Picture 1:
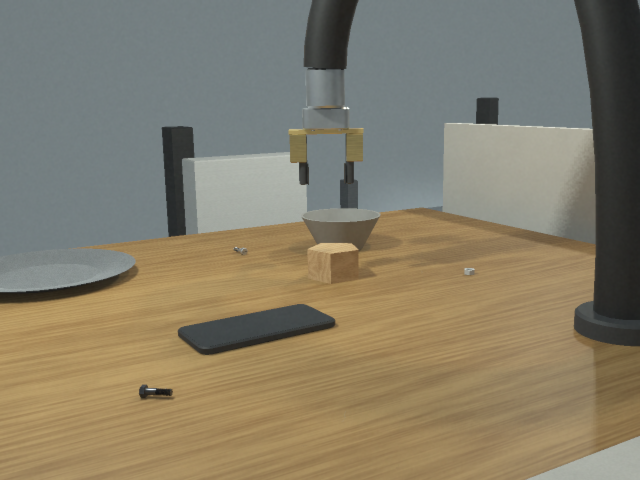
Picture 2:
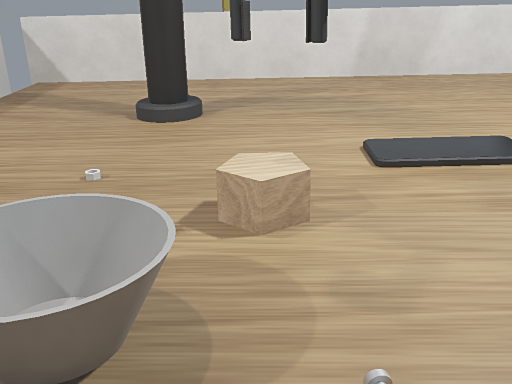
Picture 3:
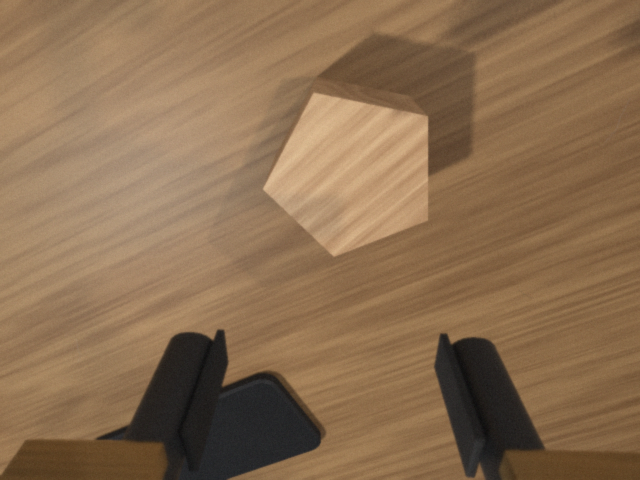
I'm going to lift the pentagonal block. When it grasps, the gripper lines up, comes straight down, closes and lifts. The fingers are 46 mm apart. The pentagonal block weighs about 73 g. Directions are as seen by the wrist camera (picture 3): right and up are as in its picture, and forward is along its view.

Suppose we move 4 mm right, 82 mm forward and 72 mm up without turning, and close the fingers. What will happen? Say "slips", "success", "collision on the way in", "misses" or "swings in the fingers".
collision on the way in

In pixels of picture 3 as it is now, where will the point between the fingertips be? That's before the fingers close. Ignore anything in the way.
(336, 123)

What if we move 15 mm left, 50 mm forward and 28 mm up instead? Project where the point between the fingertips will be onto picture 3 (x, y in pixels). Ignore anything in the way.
(281, 225)

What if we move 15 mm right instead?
(400, 347)

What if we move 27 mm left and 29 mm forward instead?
(235, 322)
